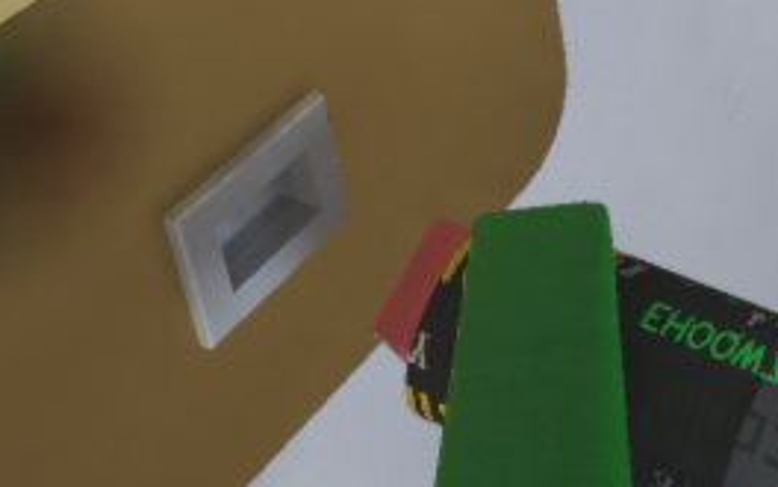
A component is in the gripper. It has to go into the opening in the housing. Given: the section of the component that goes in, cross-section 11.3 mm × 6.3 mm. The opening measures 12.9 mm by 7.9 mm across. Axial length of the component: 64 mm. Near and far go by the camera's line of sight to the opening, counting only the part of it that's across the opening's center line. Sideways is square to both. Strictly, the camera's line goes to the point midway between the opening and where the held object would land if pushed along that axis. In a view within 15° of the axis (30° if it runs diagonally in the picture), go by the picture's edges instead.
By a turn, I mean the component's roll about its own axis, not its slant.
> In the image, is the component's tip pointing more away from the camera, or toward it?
Away
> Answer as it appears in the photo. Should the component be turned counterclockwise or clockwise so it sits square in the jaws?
Clockwise
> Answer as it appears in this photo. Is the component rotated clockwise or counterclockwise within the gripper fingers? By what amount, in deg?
24° counterclockwise
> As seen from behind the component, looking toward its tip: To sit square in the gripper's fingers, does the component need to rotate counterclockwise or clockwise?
Clockwise
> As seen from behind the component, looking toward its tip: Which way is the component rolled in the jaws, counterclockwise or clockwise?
Counterclockwise
